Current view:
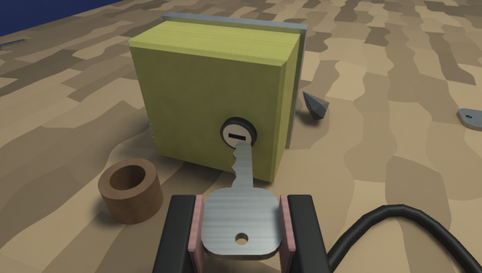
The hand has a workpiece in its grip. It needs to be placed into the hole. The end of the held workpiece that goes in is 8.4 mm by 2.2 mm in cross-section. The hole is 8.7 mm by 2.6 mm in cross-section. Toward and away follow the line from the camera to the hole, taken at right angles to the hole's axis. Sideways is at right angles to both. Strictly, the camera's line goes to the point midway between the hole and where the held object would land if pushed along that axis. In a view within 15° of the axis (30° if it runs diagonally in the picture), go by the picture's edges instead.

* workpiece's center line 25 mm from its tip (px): (241, 186)
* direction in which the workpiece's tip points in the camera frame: [0.00, -0.62, 0.78]
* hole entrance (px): (237, 136)
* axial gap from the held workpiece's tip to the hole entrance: 8.3 mm
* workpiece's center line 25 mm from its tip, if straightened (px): (219, 183)
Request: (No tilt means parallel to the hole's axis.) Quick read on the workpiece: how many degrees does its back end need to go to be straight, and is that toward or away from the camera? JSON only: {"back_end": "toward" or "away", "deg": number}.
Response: {"back_end": "away", "deg": 7}
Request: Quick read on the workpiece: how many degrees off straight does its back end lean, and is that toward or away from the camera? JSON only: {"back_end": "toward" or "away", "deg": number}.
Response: {"back_end": "toward", "deg": 7}
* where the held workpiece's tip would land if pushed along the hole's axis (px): (247, 131)
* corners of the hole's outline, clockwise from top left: (228, 132), (245, 136), (245, 140), (228, 137)
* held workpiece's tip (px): (241, 142)
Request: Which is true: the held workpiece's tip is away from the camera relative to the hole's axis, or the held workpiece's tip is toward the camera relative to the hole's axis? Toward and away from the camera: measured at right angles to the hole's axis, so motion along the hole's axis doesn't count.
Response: toward
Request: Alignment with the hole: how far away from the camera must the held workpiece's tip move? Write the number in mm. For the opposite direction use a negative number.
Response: 5.8
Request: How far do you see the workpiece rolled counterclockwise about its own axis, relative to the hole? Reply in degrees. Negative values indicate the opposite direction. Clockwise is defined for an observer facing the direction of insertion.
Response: 0
